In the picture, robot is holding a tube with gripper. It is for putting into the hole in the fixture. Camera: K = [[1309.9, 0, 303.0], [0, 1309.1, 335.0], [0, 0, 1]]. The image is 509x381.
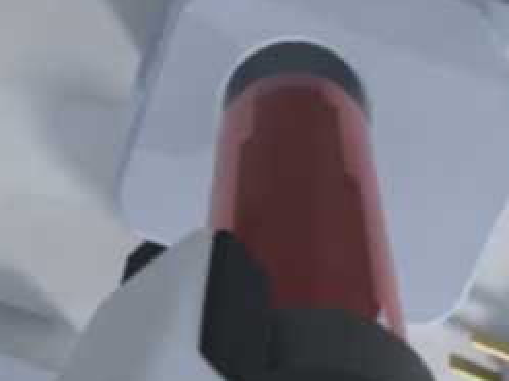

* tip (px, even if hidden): (294, 146)
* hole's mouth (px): (293, 114)
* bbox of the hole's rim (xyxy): [221, 42, 366, 182]
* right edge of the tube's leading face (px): (363, 144)
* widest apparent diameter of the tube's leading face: 138 px
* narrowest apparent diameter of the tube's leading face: 131 px
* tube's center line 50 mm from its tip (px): (296, 258)
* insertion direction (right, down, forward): [-0.01, -0.46, 0.89]
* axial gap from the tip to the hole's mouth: 19.2 mm
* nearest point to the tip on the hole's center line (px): (294, 146)
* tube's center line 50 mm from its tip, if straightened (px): (296, 258)
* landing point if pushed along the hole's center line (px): (293, 113)
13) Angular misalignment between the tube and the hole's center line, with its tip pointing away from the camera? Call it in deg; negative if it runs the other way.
0
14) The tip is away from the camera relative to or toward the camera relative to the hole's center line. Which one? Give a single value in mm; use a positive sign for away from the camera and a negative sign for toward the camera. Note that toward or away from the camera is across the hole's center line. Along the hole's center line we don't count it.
-0.1
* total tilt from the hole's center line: 0 degrees
